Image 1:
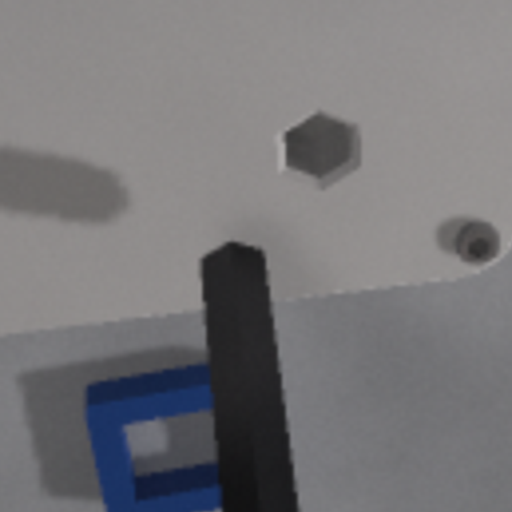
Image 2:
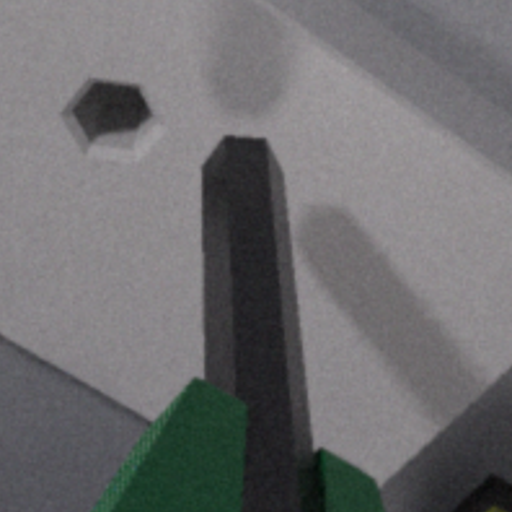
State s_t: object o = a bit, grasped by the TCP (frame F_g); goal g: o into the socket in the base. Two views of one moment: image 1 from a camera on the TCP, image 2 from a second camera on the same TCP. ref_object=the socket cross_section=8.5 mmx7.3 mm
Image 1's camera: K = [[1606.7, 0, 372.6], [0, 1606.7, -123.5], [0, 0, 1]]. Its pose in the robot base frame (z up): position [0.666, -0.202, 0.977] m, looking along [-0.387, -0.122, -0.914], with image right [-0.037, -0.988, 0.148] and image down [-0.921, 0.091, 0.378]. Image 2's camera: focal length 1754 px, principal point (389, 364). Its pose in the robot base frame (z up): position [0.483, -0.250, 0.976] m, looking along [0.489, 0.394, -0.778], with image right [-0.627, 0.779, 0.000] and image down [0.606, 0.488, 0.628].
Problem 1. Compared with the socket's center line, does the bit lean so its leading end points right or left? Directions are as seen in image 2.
left
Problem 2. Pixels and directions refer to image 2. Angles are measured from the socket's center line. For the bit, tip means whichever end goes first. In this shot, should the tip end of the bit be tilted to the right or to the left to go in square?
It should be tilted to the right.
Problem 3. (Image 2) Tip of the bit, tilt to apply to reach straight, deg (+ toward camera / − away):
8°
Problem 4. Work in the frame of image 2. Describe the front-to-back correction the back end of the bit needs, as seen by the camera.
Leaning away from the camera
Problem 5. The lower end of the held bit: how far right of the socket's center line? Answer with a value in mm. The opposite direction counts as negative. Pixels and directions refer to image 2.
13.0
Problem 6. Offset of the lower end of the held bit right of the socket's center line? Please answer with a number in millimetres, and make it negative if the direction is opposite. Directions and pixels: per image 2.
13.0
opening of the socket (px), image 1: (319, 150)
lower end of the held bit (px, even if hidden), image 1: (233, 264)
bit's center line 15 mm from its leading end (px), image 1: (245, 373)
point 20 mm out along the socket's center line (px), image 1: (342, 258)
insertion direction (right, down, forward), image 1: [-0.15, -0.38, 0.91]
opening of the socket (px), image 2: (113, 121)
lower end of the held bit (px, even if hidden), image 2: (242, 167)
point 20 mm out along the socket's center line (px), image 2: (86, 237)
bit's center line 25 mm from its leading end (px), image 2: (250, 296)
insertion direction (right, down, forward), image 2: [0.00, -0.63, 0.78]
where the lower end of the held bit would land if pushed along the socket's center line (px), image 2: (247, 125)
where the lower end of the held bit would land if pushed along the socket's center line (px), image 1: (228, 222)
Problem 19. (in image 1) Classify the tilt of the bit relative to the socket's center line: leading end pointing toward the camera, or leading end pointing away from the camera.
toward
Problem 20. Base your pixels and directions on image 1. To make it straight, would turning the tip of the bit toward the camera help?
No
